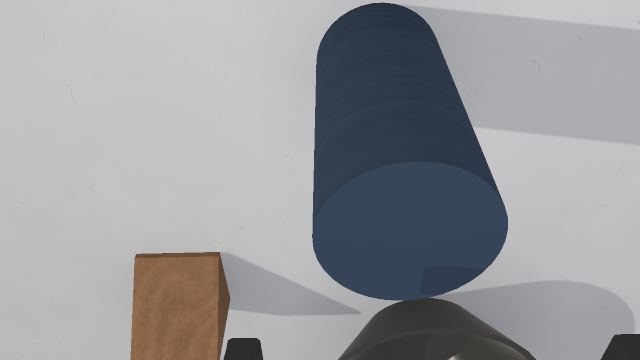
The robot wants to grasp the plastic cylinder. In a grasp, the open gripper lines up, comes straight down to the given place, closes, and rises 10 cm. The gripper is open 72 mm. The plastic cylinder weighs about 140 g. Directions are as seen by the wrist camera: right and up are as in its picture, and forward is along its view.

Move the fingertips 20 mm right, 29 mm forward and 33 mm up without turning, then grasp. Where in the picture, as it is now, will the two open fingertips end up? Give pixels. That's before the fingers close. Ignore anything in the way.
(350, 191) and (621, 187)

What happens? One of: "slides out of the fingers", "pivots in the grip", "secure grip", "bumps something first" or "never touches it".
bumps something first

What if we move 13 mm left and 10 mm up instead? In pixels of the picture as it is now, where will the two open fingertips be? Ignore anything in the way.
(202, 303) and (543, 299)
